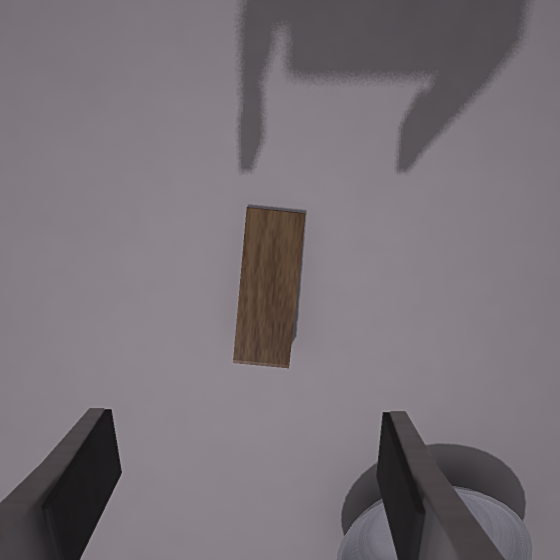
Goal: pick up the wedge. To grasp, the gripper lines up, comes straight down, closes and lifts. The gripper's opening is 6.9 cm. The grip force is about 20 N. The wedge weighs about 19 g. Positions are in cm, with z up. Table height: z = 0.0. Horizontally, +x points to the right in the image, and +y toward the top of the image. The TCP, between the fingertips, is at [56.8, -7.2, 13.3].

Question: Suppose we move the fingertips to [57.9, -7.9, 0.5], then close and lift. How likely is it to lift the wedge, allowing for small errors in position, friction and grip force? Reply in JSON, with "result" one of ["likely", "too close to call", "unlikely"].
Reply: {"result": "likely"}
